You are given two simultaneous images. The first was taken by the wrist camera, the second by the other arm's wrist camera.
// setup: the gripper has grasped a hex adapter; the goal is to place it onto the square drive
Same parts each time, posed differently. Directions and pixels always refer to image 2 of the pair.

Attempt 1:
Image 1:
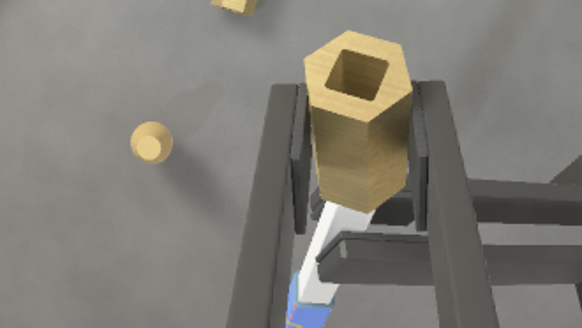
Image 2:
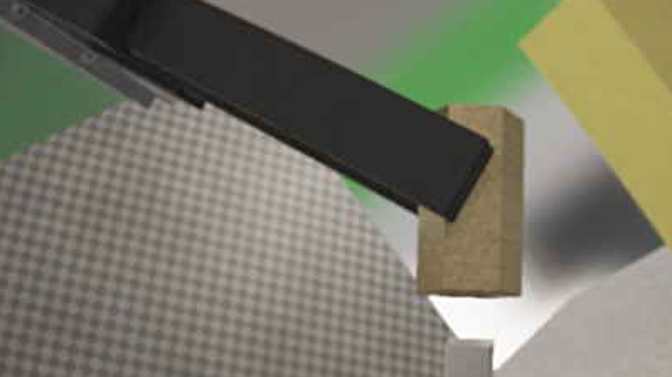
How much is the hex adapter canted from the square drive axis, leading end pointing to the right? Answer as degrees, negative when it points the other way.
-1

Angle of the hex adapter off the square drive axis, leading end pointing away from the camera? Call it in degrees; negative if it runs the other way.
-12

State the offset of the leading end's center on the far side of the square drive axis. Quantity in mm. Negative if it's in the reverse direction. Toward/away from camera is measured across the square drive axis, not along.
1.4
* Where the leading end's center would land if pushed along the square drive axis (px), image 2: x=467, y=340
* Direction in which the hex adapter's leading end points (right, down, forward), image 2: [-0.03, 1.00, -0.09]

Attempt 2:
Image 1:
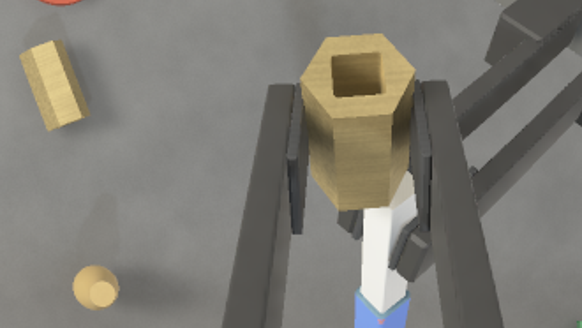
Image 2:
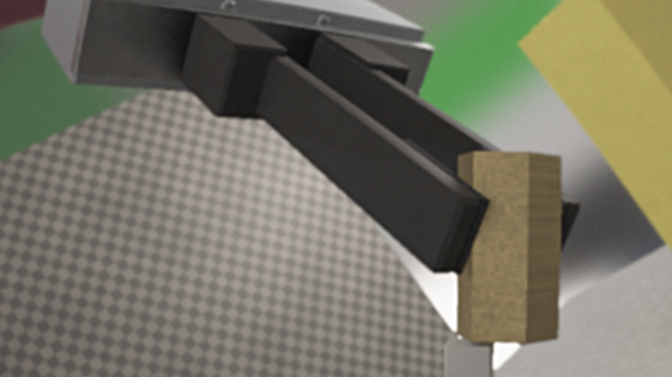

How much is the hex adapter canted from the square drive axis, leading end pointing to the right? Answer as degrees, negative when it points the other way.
0

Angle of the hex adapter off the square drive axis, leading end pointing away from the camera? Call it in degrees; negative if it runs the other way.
-2

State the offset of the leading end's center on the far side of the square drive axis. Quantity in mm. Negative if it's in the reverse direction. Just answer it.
3.2
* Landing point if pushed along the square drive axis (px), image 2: x=506, y=339
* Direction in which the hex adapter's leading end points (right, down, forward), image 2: [-0.01, 1.00, 0.08]

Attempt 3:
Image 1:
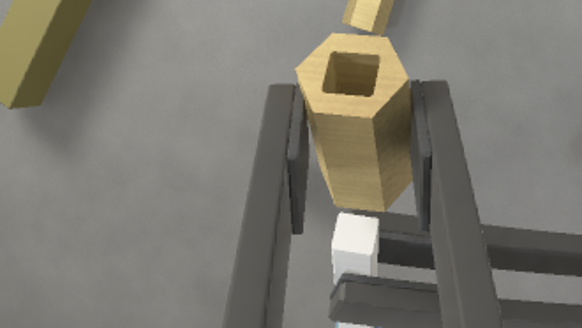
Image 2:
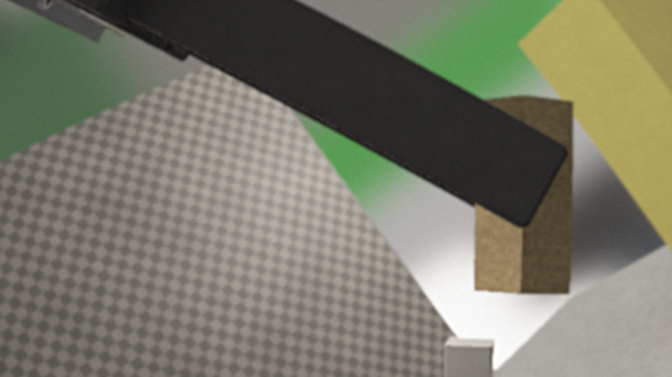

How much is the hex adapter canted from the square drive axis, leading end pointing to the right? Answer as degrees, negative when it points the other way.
0

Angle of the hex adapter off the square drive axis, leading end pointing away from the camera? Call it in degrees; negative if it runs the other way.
-5

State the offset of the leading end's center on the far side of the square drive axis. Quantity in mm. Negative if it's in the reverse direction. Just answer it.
-1.8
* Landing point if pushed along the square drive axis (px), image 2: x=520, y=344
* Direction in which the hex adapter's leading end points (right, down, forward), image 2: [-0.02, 1.00, 0.04]

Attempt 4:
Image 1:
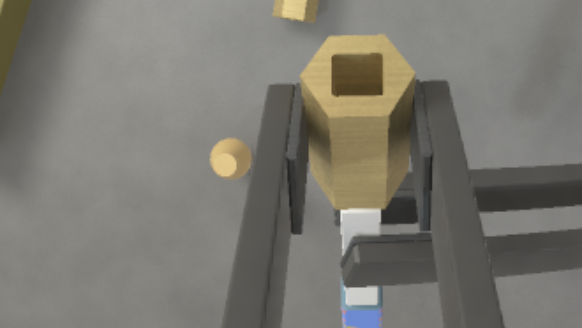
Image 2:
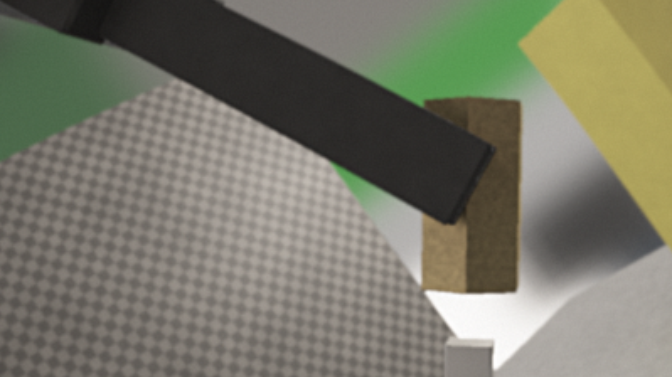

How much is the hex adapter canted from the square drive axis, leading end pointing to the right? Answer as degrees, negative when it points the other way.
0

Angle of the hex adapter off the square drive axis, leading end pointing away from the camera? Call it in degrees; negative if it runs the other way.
0

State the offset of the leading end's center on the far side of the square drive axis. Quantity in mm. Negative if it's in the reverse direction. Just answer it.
0.0
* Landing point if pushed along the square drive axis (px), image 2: x=470, y=341
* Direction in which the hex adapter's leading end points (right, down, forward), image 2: [-0.02, 0.99, 0.11]

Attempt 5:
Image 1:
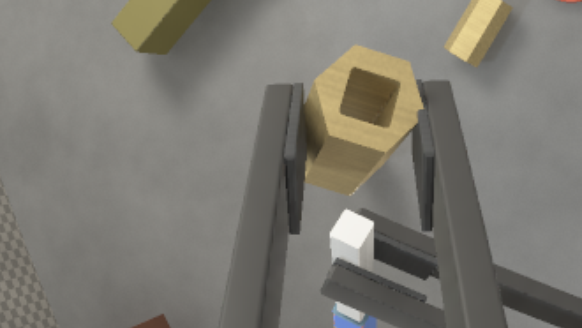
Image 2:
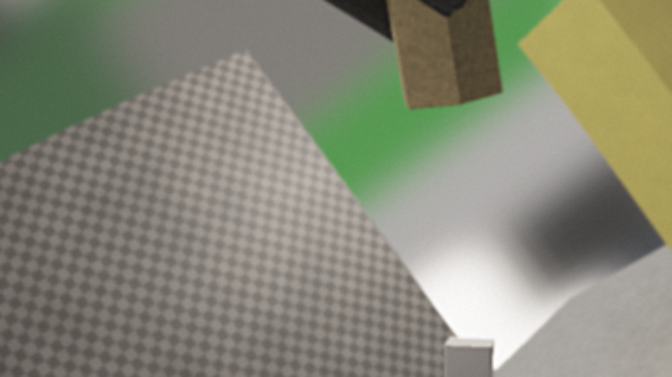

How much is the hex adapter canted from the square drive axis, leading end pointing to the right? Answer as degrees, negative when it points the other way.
10

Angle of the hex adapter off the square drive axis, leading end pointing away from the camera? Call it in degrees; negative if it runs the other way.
16

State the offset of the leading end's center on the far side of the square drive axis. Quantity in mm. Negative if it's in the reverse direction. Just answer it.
0.9
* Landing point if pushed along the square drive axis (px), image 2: x=448, y=340
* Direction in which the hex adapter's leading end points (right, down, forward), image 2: [0.15, 0.91, 0.38]
